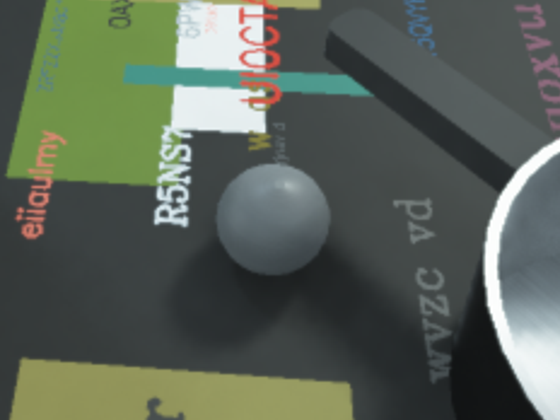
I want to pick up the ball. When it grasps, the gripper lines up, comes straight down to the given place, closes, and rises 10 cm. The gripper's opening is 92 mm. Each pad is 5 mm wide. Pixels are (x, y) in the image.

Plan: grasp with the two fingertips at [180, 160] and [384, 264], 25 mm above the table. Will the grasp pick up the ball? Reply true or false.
true
